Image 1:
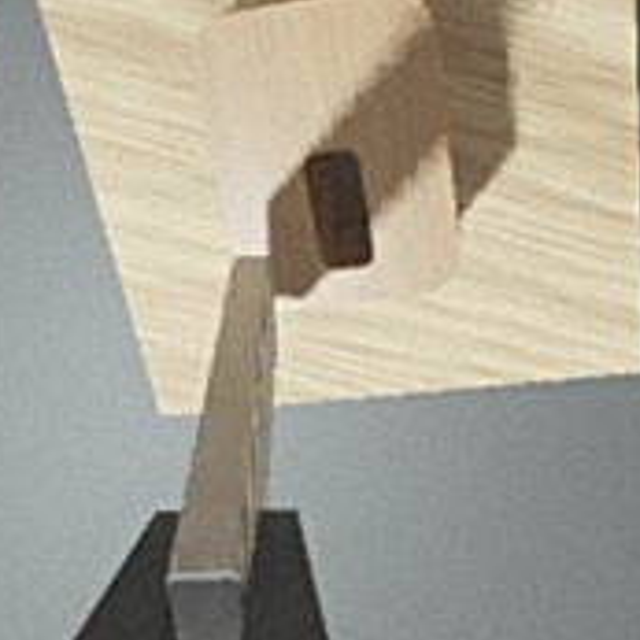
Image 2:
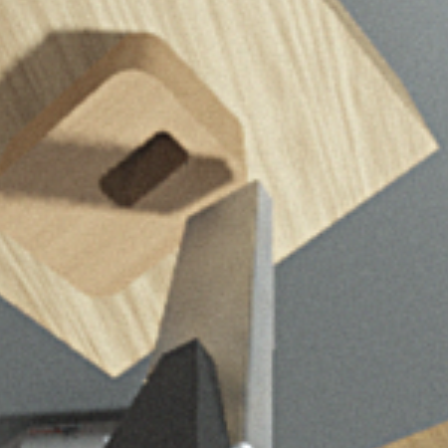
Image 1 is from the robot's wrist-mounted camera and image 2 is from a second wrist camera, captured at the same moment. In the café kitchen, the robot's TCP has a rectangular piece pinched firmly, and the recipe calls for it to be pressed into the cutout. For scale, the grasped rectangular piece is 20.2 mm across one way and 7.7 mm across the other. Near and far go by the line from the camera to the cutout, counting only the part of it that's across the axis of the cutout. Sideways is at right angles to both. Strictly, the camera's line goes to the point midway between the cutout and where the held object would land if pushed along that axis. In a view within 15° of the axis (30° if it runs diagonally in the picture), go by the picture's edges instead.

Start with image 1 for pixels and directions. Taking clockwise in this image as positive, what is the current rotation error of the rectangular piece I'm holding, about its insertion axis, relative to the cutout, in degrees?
+9.0°

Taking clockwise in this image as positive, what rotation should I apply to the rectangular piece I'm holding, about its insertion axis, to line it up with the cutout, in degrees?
-9.0°

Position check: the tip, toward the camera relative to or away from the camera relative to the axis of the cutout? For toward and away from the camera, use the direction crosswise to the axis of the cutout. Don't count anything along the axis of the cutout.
away

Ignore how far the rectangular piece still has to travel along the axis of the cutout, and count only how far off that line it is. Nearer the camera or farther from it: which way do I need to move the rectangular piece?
Nearer the camera.

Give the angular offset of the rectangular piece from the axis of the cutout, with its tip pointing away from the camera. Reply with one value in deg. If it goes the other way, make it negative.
3.2

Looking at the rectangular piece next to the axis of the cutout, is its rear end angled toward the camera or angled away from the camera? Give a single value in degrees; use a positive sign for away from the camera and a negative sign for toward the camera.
-3.2
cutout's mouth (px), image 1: (339, 212)
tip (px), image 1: (255, 305)
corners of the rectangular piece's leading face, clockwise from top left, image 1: (230, 255), (273, 254), (278, 353), (238, 354)
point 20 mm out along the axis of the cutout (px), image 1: (326, 251)
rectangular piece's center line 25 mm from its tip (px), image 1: (247, 369)
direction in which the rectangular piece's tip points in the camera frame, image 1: [0.01, -0.46, 0.89]
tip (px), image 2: (229, 210)
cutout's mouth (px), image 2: (143, 171)
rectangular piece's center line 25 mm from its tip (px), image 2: (222, 263)
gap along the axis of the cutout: 11 mm
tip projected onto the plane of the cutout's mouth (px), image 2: (228, 187)
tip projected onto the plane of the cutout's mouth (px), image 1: (265, 282)

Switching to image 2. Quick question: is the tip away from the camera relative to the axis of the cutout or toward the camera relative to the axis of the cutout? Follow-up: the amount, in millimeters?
away, 3 mm

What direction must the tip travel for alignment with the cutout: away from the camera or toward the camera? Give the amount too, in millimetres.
toward, 3 mm

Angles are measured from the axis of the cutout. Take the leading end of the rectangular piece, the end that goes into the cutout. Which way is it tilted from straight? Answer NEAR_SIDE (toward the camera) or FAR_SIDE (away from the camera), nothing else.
FAR_SIDE

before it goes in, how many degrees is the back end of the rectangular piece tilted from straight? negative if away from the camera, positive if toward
+6.2°
